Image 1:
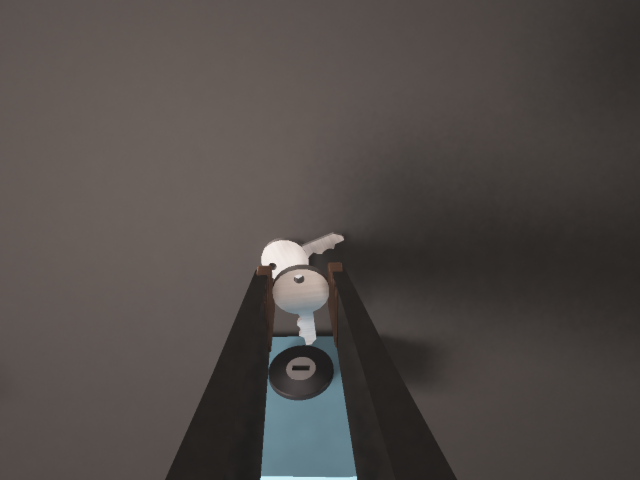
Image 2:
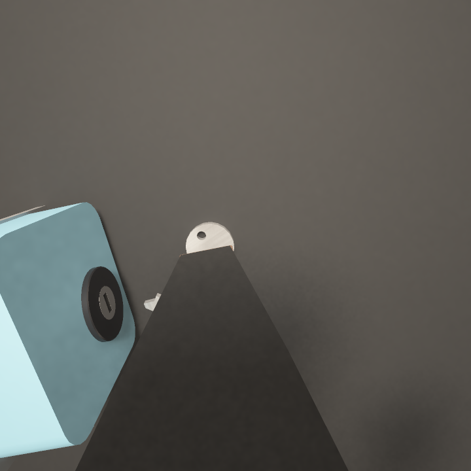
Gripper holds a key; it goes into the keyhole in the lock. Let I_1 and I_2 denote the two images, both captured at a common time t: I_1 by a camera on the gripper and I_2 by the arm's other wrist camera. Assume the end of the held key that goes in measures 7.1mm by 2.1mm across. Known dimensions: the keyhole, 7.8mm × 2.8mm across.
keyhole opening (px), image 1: (300, 368)
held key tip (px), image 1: (308, 342)
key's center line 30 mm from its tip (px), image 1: (300, 287)
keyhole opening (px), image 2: (107, 302)
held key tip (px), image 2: (145, 304)
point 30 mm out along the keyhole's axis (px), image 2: (182, 288)
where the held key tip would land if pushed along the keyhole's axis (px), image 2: (111, 311)
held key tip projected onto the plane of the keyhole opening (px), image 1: (310, 367)

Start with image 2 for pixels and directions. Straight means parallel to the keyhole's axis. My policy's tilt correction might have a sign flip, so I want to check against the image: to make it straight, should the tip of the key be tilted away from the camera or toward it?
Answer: The tip should be tilted toward the camera.

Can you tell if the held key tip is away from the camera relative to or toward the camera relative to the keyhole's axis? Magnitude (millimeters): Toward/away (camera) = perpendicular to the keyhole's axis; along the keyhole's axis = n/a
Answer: away, 2 mm

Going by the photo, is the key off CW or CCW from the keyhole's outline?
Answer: It's off 6.5° CCW.

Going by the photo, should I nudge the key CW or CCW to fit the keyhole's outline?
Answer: Nudge it 6.5° CW.
